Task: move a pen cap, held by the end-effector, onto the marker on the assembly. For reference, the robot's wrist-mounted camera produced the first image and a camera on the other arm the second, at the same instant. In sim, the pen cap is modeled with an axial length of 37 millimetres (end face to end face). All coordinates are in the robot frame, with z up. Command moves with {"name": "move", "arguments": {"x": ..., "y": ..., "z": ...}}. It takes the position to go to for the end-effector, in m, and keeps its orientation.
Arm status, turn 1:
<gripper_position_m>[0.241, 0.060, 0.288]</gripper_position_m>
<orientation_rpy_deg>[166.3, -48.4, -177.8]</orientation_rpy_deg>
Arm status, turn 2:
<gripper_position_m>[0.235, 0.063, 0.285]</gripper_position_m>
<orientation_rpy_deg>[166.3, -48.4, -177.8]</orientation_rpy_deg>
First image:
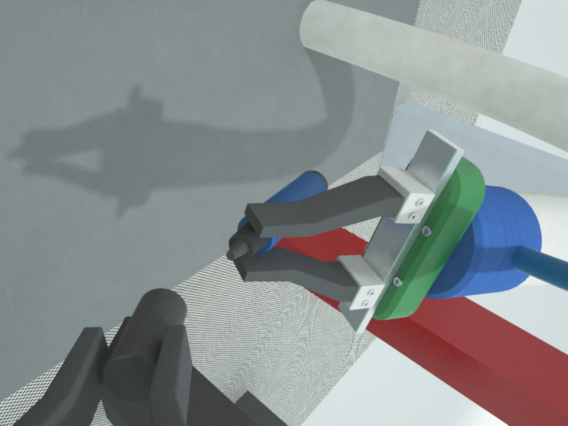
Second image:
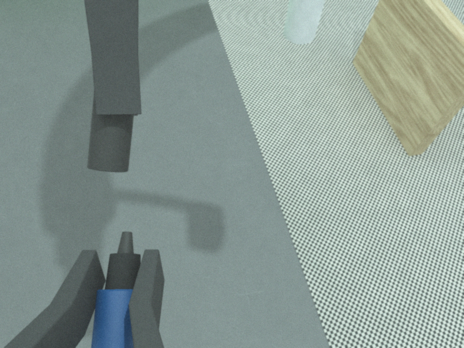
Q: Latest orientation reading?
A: [166.3, -48.4, -177.8]
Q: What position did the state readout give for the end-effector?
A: [0.235, 0.063, 0.285]
